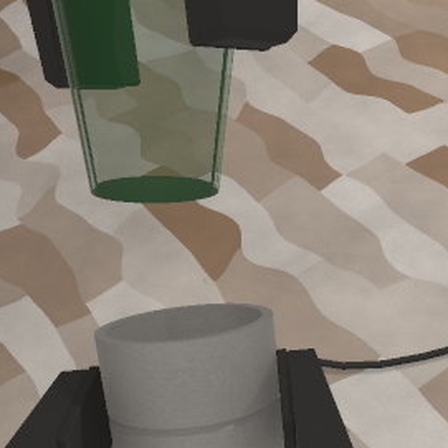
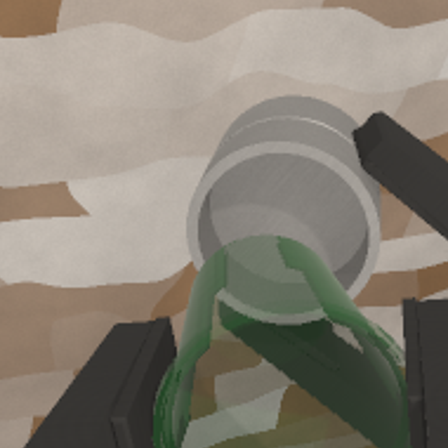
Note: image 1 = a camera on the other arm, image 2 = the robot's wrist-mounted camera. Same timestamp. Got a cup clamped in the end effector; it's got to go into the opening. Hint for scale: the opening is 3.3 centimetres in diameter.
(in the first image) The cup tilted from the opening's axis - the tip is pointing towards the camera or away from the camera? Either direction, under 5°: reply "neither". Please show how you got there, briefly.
If it were straight, the cup would be seen about 90° from end-on
It's seen about 80° from end-on
Its tail end leans 90 - 80 = 10° towards the camera, so its tip points away from the camera
=> Away
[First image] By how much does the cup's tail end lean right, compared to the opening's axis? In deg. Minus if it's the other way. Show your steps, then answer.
Tip at (155, 190)
30 mm back along its center line: (147, 16)
If it were straight, that would be at (132, 20)
The difference has a component of 16.0 px right
At about 5.58 px/mm, that's 16.0 / 5.58 = 2.9 mm
Its tail end leans asin(2.9 / 30) = 6° that way, so its tip points left
=> +6
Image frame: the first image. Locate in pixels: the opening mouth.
(184, 321)
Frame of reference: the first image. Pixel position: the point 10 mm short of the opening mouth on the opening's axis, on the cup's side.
(177, 273)
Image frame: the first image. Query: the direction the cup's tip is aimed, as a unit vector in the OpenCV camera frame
[-0.01, 0.90, 0.44]
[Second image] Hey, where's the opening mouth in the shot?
(283, 237)
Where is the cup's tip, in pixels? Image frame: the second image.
(264, 304)
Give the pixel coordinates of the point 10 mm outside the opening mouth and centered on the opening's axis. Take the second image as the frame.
(279, 256)
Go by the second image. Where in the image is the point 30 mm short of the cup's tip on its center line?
(283, 394)
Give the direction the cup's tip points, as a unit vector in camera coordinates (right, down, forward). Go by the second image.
[-0.20, -0.48, 0.85]
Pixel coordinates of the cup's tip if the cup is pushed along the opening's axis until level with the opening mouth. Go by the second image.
(278, 246)
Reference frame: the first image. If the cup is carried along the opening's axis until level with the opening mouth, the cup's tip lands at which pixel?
(173, 323)
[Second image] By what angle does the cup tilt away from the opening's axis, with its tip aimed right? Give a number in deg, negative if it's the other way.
-11
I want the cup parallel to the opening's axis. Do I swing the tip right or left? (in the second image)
Right
